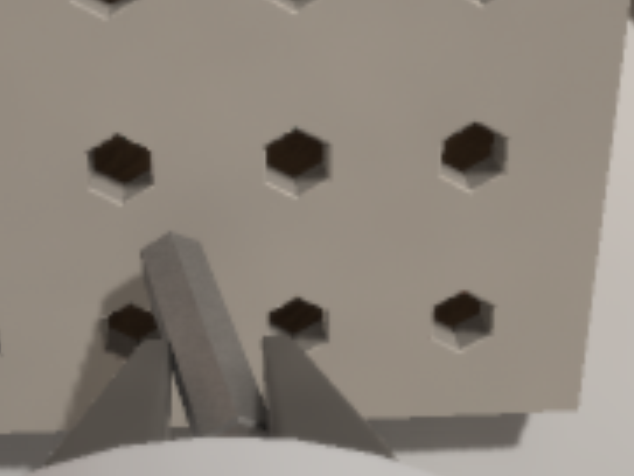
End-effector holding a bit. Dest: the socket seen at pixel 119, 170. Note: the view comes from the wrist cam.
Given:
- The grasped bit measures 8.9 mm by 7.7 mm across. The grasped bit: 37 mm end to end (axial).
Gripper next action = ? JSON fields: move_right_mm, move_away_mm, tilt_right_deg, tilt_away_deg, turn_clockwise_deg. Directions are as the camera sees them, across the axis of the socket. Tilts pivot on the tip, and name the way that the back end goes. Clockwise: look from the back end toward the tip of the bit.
{"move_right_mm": -7.6, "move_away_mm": -8.9, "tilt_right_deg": -14, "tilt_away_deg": -8, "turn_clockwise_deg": 0}
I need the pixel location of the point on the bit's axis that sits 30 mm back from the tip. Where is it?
(224, 409)
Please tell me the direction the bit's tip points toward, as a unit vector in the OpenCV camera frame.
[-0.25, -0.60, 0.76]
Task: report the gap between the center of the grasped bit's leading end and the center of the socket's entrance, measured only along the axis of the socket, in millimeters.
6 mm
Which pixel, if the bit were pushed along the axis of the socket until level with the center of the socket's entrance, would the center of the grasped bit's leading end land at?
(171, 239)
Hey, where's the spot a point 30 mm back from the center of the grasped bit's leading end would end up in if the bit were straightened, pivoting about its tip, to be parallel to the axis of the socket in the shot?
(163, 378)
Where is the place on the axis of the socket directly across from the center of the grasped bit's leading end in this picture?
(116, 186)
